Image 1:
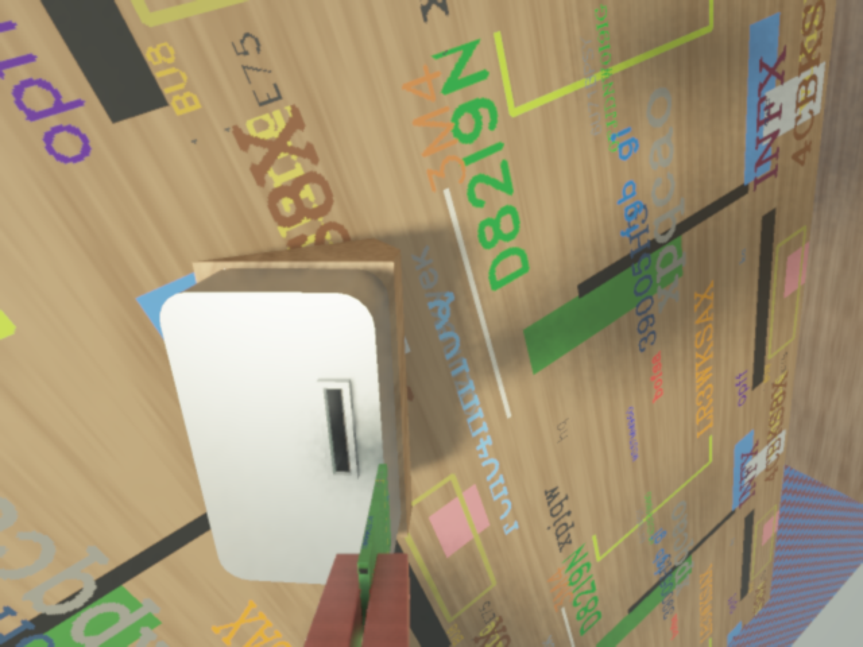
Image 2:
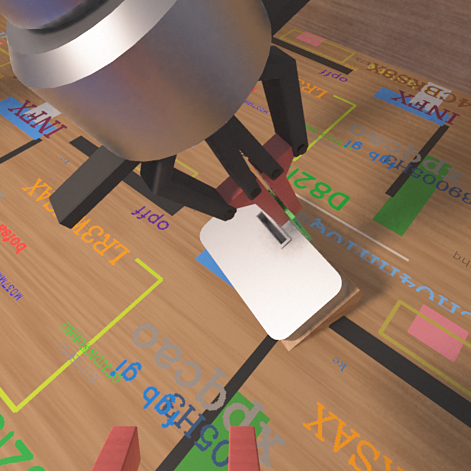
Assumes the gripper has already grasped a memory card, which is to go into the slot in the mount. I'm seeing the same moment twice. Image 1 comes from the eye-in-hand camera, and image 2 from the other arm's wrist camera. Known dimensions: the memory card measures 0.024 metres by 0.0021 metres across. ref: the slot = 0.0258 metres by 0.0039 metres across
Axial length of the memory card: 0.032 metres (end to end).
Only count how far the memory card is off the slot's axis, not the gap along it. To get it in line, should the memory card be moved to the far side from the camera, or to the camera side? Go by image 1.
To the camera side, 10.8 mm.
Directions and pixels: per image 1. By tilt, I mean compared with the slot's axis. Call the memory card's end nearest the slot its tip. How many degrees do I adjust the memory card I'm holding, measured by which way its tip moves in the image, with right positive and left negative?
2°
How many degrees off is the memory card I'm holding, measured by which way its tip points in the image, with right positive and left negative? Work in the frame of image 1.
-2°
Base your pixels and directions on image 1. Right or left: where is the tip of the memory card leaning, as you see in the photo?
left
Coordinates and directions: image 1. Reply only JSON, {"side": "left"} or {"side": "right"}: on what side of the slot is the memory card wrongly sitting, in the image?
{"side": "right"}
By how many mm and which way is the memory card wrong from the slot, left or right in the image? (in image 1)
17.3 mm right
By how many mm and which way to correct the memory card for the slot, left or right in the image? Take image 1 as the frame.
17.3 mm left
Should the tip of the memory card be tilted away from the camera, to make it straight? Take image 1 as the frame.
No
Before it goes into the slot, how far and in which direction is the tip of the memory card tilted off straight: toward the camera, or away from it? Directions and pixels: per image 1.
5° away from the camera
